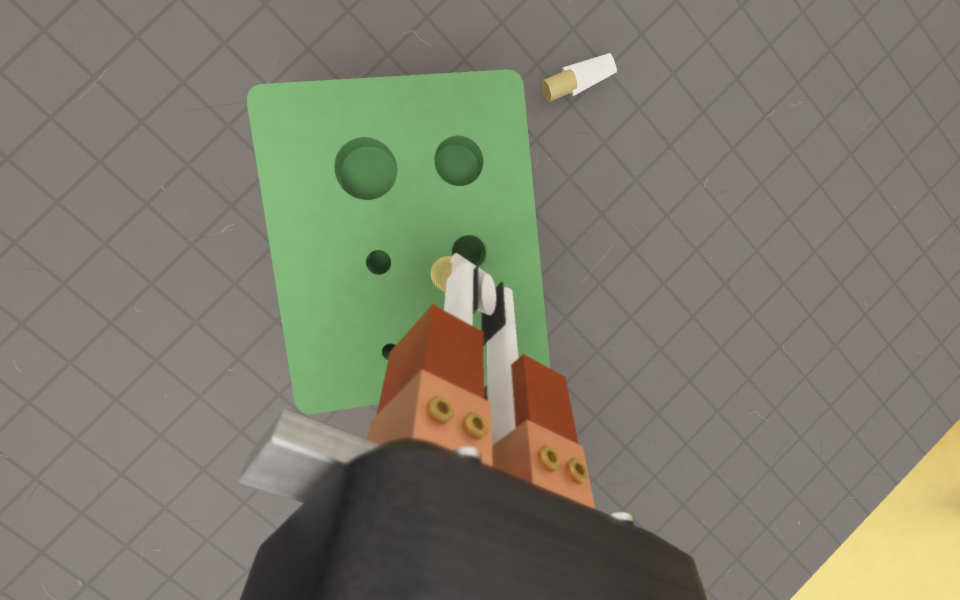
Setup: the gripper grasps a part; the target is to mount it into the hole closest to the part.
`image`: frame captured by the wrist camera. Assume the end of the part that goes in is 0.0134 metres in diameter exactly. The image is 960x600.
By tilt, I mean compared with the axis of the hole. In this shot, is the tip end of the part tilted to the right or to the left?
It's tilted to the left.

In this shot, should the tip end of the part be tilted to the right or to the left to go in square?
It should be tilted to the right.

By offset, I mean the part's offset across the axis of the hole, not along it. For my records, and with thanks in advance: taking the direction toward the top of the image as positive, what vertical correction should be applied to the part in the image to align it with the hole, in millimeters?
+8.2 mm

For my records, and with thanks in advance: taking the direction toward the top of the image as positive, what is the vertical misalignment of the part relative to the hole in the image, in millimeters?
-8.2 mm

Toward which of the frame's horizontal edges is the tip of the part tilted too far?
Toward the top edge

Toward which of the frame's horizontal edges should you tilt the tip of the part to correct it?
Toward the bottom edge

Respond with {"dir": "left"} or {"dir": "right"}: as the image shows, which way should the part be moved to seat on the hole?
{"dir": "right"}

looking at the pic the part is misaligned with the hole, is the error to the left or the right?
to the left
